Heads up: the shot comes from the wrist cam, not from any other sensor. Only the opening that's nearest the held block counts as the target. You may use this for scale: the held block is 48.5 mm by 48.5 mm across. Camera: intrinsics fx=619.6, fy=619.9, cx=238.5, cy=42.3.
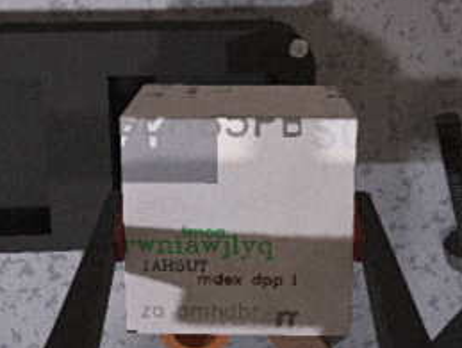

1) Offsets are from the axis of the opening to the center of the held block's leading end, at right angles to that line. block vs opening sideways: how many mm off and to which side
12.2 mm, right
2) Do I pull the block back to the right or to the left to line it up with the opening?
left
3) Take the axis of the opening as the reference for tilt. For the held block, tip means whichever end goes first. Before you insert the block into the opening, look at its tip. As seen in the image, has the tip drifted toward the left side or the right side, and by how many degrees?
The right side, 4.7 degrees
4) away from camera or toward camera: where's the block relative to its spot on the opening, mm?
toward camera, 3.2 mm
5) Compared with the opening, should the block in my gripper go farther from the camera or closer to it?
It should go farther from the camera.
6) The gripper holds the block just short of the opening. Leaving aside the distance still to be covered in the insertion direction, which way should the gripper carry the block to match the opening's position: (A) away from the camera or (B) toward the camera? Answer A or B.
A
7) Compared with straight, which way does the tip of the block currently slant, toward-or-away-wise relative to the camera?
Away from the camera
